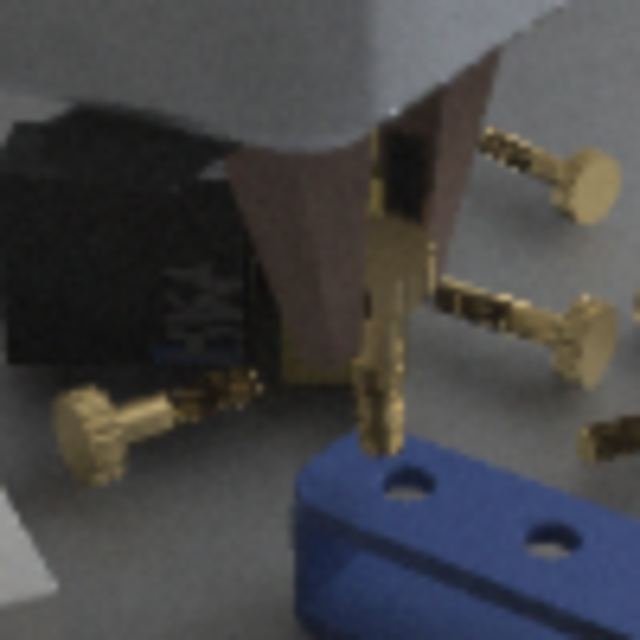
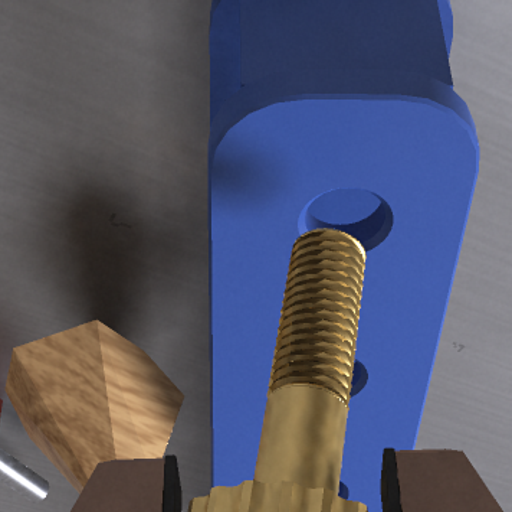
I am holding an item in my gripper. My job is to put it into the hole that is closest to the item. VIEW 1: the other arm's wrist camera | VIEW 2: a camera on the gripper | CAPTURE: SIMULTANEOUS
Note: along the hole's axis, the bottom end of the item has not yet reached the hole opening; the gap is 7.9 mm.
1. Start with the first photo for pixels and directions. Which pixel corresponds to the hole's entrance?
(405, 482)

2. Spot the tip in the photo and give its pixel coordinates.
(381, 444)

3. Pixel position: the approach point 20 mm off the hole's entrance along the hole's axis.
(409, 382)

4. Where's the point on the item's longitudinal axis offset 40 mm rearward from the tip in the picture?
(373, 250)

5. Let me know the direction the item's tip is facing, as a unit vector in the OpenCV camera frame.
[0.06, 0.70, 0.71]

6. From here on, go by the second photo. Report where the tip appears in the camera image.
(328, 252)

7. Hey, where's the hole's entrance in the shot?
(345, 223)

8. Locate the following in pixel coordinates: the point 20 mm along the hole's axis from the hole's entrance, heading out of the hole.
(358, 363)

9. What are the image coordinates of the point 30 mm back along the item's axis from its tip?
(293, 500)

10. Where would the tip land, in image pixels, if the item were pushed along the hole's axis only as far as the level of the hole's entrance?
(324, 199)

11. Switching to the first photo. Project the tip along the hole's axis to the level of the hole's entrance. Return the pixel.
(380, 483)

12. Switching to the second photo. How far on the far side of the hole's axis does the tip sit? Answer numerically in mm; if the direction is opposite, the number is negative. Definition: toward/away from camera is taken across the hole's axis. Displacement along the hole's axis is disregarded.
-3.8

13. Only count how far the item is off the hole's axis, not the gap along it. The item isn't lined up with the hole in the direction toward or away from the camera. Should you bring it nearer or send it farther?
Farther

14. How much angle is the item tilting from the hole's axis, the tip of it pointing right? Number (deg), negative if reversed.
9.2

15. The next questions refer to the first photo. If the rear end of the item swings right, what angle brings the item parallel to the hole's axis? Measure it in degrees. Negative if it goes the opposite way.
2.7

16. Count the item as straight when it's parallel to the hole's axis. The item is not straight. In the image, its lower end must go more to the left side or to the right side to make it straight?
left
